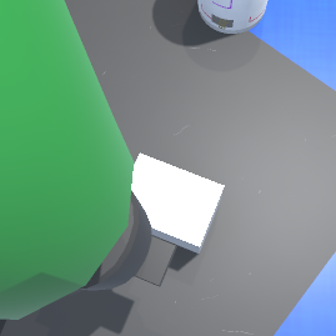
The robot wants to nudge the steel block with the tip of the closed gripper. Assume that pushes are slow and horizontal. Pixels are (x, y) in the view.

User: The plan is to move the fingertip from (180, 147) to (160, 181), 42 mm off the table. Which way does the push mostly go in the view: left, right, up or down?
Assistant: down

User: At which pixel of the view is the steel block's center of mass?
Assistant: (171, 206)

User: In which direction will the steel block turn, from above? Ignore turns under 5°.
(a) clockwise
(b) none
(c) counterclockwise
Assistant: c
